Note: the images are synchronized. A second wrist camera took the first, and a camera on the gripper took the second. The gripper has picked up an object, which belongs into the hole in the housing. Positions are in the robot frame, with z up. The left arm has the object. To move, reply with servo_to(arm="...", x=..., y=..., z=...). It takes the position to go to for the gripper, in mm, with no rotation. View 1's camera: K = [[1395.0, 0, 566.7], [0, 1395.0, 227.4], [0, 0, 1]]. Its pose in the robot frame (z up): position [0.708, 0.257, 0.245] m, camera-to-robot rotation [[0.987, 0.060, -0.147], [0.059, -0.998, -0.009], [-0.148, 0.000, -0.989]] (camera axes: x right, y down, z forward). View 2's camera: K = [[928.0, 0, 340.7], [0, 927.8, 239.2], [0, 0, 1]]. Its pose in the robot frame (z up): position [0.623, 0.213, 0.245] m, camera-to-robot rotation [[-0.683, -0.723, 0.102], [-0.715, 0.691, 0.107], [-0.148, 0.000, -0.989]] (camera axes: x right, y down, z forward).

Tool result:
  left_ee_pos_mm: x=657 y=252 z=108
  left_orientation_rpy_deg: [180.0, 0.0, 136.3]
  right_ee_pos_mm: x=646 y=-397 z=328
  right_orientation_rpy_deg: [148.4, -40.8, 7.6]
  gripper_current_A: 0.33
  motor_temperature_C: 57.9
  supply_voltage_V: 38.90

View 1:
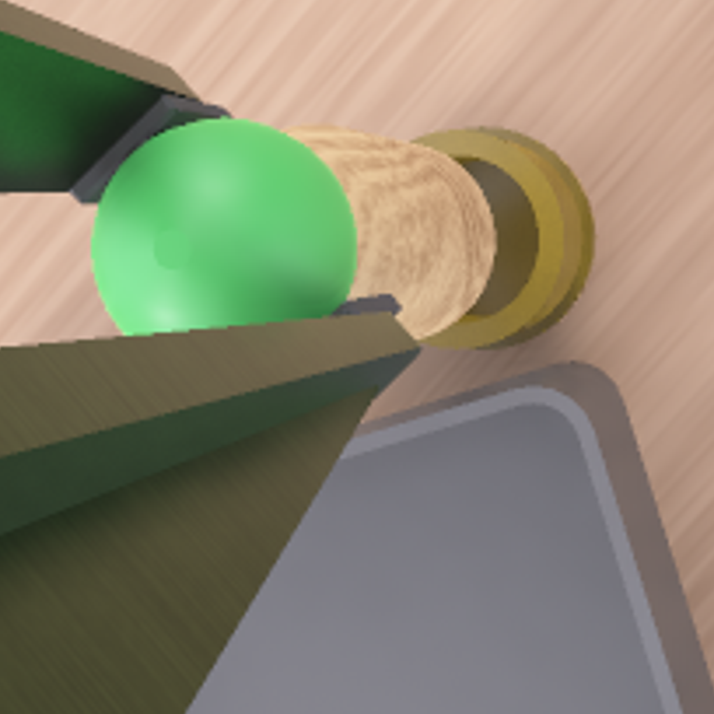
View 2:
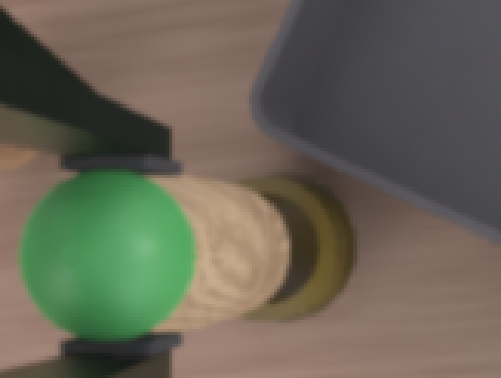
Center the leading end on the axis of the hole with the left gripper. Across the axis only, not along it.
servo_to(arm="left", x=657, y=252, z=108)
